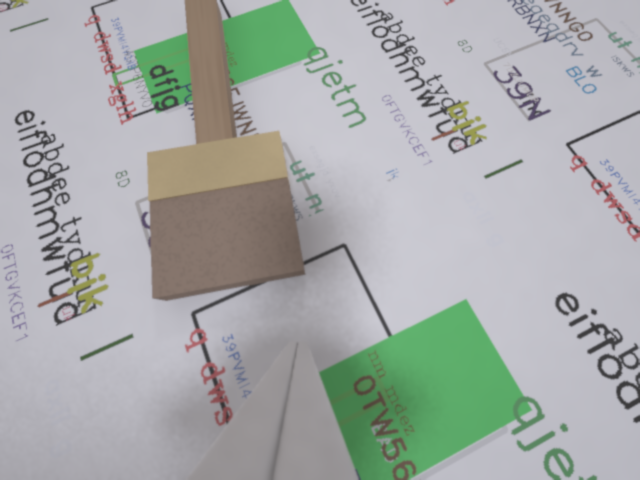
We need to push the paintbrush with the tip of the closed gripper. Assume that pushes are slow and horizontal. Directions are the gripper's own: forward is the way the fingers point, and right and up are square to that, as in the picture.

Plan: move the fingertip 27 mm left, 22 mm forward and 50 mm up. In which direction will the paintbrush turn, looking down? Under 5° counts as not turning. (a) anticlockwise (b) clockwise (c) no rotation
c
